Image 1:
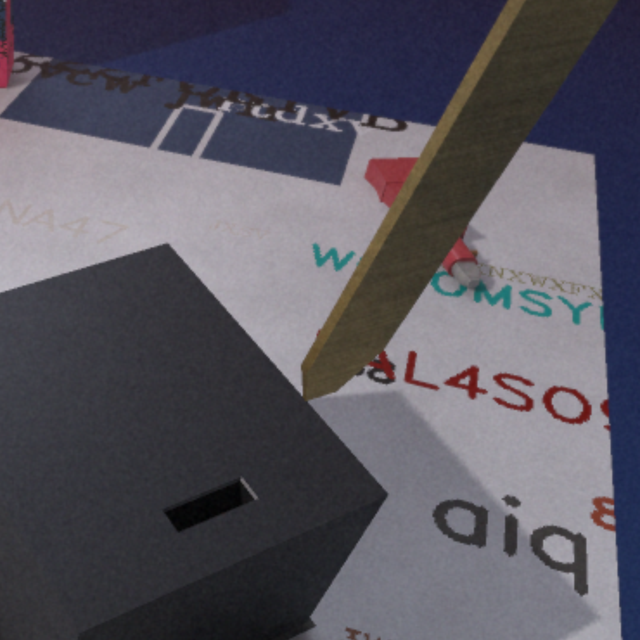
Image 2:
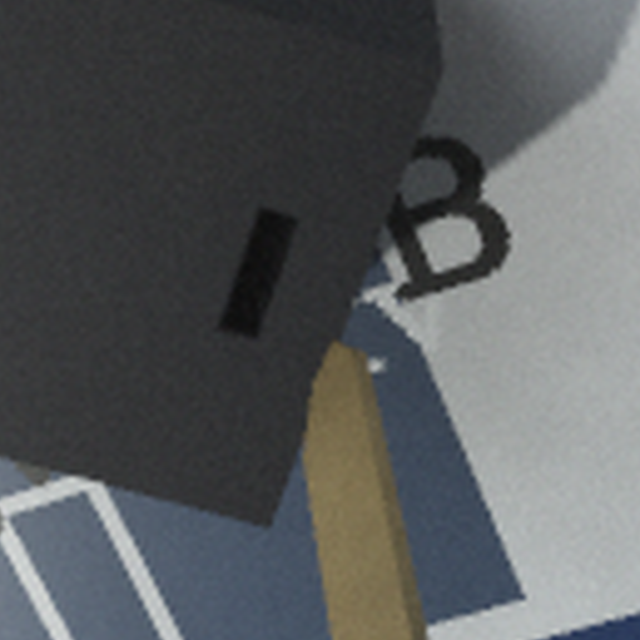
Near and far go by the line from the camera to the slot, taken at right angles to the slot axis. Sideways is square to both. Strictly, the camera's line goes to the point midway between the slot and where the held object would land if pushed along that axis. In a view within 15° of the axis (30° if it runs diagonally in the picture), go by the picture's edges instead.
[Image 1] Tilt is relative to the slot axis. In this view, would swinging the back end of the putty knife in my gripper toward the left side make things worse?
No

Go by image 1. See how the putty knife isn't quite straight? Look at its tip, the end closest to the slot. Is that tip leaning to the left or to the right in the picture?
Left

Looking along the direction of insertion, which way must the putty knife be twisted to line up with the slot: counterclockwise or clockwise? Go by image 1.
counterclockwise

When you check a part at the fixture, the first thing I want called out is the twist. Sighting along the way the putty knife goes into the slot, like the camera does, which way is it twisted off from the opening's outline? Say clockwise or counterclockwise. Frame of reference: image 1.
clockwise

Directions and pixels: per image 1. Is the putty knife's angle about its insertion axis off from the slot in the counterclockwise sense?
No.

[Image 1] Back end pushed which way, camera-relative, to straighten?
Away from the camera.

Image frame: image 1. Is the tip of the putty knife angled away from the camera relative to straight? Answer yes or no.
yes

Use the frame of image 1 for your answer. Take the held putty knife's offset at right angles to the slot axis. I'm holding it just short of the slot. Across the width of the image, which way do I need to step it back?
To the left.
